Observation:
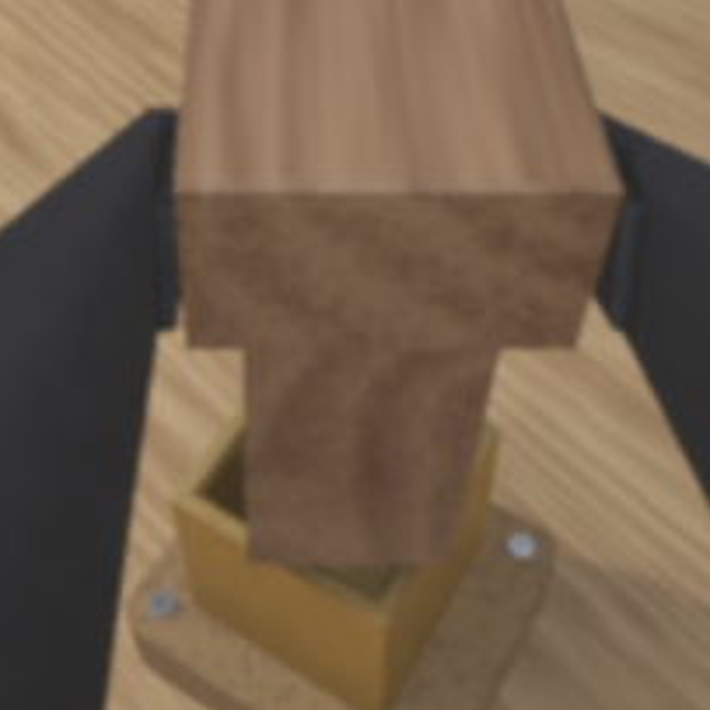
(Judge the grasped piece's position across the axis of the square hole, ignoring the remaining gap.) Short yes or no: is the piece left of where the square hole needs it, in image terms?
No

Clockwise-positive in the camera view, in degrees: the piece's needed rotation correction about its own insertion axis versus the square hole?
34°

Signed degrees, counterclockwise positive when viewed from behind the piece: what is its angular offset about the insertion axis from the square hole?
+34

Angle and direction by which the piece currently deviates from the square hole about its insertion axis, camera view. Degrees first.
34° counterclockwise

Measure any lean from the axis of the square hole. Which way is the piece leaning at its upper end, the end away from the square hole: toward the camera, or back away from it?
Back away from it

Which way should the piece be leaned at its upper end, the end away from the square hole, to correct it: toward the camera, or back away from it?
Toward the camera

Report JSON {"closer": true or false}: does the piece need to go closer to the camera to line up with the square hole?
{"closer": false}

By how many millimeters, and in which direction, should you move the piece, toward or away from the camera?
3.4 mm away from the camera

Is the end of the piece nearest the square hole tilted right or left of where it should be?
left

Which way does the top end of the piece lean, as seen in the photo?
Right

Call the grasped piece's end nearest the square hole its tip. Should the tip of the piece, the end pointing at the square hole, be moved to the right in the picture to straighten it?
Yes
